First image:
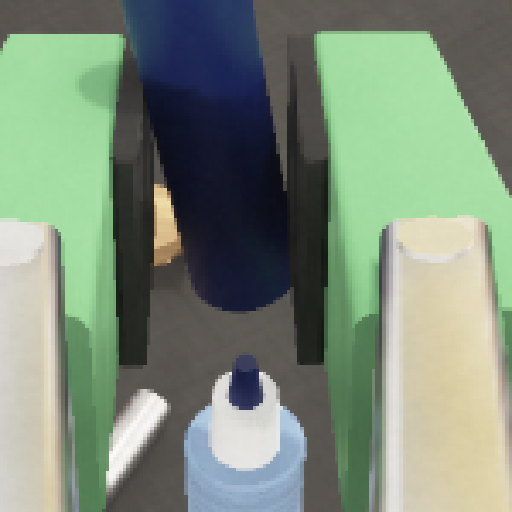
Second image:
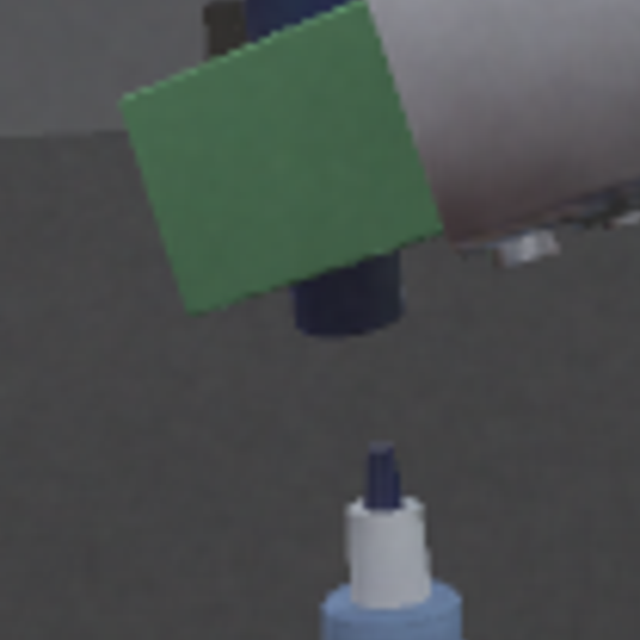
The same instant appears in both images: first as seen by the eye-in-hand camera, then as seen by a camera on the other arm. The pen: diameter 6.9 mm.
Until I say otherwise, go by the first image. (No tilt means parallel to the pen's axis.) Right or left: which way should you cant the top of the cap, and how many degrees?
Right, 8.2 degrees
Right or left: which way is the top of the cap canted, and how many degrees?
Left, 8.2 degrees
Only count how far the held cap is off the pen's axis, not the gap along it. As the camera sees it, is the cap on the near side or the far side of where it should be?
the far side
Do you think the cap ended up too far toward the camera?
No
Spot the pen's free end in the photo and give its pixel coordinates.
(245, 362)
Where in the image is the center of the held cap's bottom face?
(244, 271)
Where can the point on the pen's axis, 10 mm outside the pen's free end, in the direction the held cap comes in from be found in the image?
(246, 294)
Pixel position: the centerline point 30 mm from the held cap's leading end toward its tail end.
(189, 15)
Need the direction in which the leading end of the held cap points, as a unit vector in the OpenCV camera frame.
[0.14, 0.81, 0.57]
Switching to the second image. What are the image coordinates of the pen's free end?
(380, 446)
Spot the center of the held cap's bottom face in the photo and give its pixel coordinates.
(351, 319)
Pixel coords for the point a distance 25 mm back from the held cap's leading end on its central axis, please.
(306, 32)
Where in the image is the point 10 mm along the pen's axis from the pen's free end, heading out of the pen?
(372, 329)
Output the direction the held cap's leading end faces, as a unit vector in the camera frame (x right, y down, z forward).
[0.16, 0.97, 0.20]
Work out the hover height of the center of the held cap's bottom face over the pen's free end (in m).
0.0108 m
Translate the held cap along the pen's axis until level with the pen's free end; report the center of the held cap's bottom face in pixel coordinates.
(360, 445)
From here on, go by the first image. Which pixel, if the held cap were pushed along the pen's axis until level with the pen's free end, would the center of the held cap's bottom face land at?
(244, 345)
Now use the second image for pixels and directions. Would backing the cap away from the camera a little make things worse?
Yes
